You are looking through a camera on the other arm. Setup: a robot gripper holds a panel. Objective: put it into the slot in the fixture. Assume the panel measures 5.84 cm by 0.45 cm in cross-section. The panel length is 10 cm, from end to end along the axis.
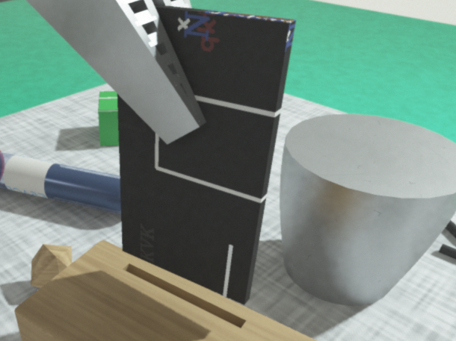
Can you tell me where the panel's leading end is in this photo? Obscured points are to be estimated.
(181, 273)

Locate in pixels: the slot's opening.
(180, 293)

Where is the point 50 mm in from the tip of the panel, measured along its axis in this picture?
(187, 163)

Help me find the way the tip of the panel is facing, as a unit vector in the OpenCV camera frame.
[0.01, 0.83, 0.56]

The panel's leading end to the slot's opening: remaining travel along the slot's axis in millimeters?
11.5 mm

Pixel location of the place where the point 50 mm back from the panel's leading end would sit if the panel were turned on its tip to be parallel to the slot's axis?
(188, 167)

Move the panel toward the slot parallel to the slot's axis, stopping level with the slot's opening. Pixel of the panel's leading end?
(180, 293)

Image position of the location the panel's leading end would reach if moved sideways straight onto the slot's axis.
(181, 273)

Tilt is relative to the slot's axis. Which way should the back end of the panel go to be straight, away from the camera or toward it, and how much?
Toward the camera, 3 degrees.
